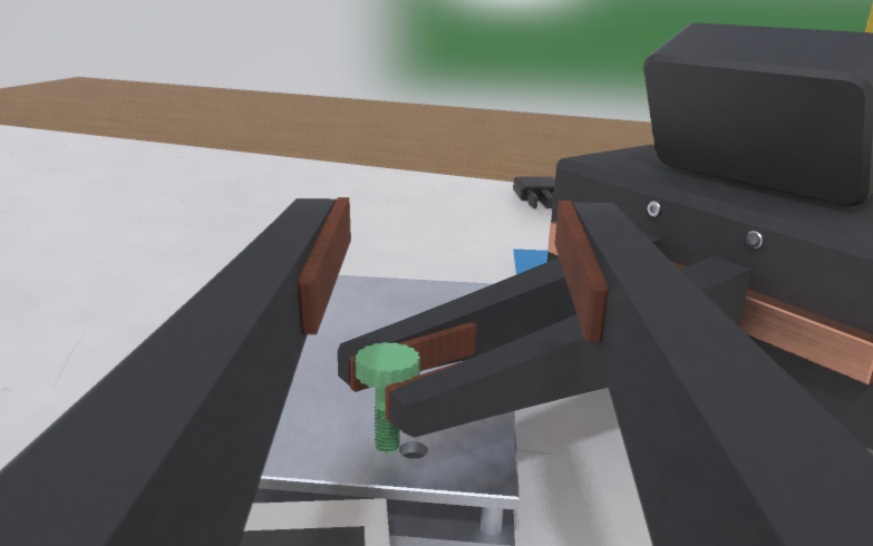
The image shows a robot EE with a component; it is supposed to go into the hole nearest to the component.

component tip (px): (387, 446)
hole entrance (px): (413, 449)
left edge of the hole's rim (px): (398, 449)
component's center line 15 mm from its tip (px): (387, 390)
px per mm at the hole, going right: 4.1
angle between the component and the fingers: 89°
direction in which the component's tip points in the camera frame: [-0.01, 0.93, 0.37]
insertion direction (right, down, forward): [-0.02, 0.92, 0.39]
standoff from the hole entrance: 3 mm
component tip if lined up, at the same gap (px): (413, 438)
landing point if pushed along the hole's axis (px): (387, 458)

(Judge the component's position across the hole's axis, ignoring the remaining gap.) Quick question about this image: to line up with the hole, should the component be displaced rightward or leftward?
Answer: It should be displaced rightward.

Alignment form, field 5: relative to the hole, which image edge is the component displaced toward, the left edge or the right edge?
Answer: Left edge

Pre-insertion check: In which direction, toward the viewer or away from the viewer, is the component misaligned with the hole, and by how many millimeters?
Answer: Toward the viewer, 4 mm

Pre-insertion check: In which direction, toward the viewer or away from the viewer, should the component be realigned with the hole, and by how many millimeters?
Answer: Away from the viewer, 4 mm
